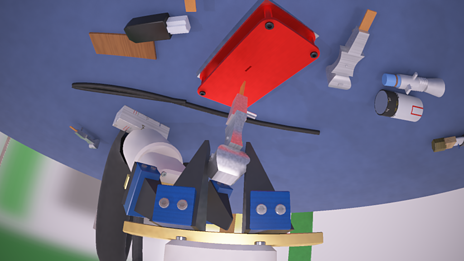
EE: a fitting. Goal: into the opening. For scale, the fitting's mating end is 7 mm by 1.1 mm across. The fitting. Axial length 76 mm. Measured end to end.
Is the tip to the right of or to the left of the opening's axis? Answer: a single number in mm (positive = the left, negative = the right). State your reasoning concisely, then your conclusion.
Tip at (243, 84), opening at (248, 68)
Gap along the axis ≈ 14.3 mm
Pushed straight in, it lands at (243, 69)
Its miss has a component of 4.8 px to the left
Scale that way ≈ 1.32 px/mm
Offset = 4.8 / 1.32 = 3.6 mm
So: 3.6
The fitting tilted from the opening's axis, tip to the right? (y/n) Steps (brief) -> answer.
Tip at (243, 84)
50 mm back along its center line: (232, 137)
If it were straight, that would be at (241, 149)
The difference has a component of 8.5 px to the left
At about 1.68 px/mm, that's 8.5 / 1.68 = 5.1 mm
Its back end leans asin(5.1 / 50) = 6° that way, so its tip points to the right
So: yes
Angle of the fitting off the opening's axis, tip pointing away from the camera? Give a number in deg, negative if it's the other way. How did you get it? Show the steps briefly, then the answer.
If it were straight, the fitting would be seen about 53° from end-on
It's seen about 38° from end-on
Its back end leans 53 - 38 = 15° nearer to the camera, so its tip points further from the camera
So: 15
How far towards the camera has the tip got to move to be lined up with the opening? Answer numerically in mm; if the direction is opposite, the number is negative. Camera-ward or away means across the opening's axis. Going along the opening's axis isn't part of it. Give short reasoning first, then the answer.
Tip at (243, 84), opening at (248, 68)
Gap along the axis ≈ 14.3 mm
Pushed straight in, it lands at (243, 69)
Its miss has a component of 0.7 px further from the camera
Scale that way ≈ 0.86 px/mm
Offset = 0.7 / 0.86 = 0.8 mm
So: 0.8
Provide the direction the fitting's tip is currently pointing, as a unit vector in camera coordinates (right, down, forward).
[0.15, -0.75, 0.64]
